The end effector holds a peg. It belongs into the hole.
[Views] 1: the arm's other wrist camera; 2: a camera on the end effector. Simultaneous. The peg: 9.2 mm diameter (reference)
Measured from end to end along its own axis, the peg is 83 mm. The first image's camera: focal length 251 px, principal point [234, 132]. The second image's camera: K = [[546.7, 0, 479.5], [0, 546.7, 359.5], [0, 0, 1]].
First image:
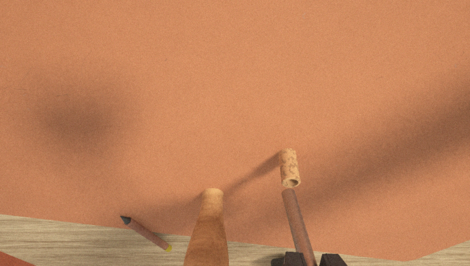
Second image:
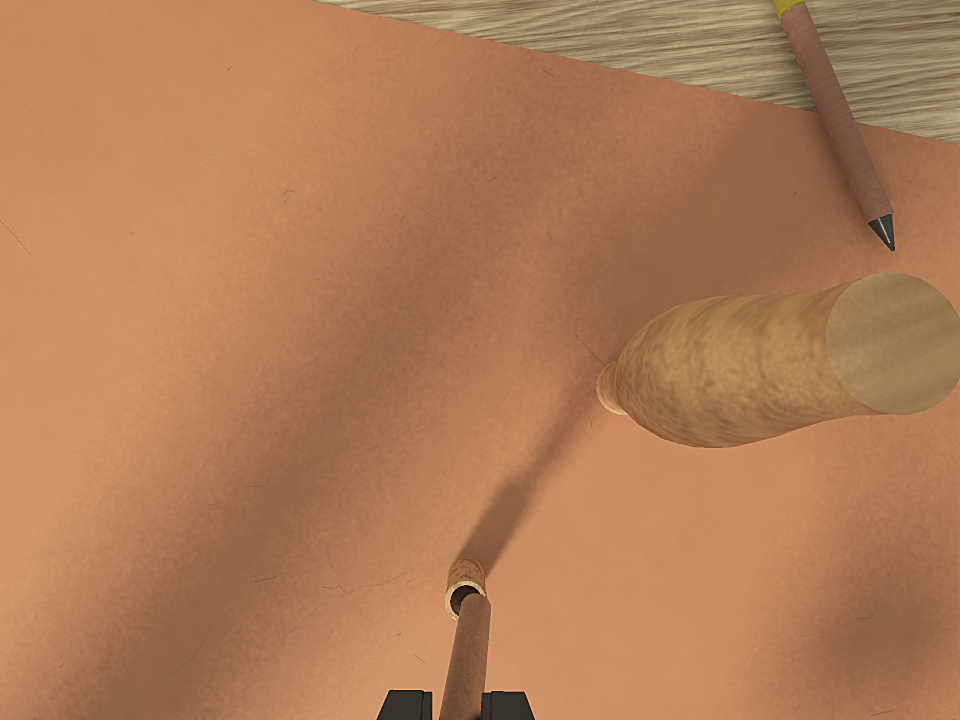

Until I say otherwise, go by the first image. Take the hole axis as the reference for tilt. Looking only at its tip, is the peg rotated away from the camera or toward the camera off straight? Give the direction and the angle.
Away from the camera, 7°
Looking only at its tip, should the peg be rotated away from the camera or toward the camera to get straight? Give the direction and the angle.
Toward the camera, 7°
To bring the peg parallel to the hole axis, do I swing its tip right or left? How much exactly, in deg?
7° right
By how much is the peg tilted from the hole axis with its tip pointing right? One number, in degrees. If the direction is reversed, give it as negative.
-7
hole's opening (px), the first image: [291, 183]
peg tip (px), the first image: [288, 192]
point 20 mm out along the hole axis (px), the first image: [294, 210]
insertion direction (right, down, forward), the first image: [0.03, -0.74, 0.67]
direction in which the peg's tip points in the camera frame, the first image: [-0.07, -0.64, 0.77]
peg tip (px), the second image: [475, 608]
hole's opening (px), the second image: [466, 601]
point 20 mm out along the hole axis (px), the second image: [466, 626]
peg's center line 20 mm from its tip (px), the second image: [470, 646]
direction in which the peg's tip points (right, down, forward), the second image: [0.06, -0.05, 1.00]
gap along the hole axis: 7 mm
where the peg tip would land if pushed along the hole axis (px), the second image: [475, 599]
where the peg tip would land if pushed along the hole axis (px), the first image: [286, 183]
